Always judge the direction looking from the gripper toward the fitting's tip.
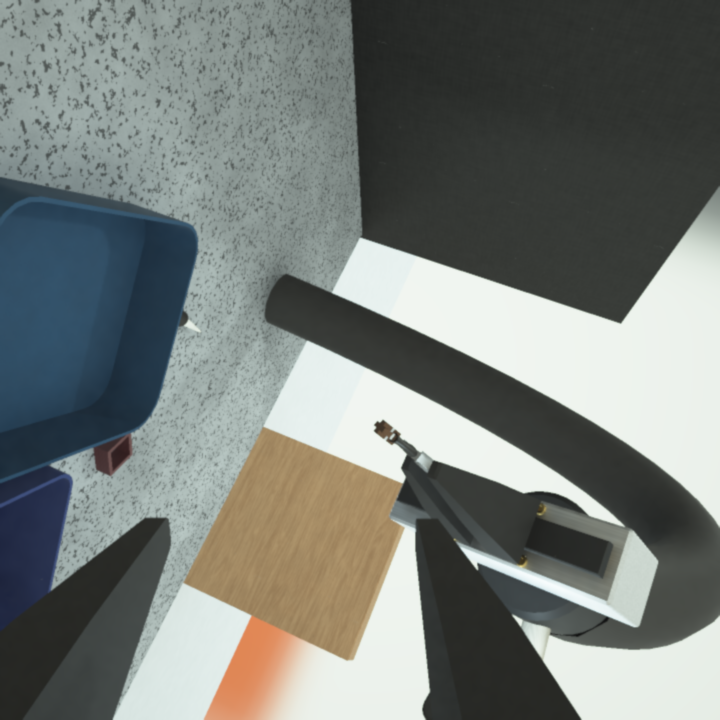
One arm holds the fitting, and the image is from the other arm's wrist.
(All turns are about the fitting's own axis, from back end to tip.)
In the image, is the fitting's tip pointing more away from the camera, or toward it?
Toward
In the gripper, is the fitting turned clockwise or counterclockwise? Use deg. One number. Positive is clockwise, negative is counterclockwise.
-19
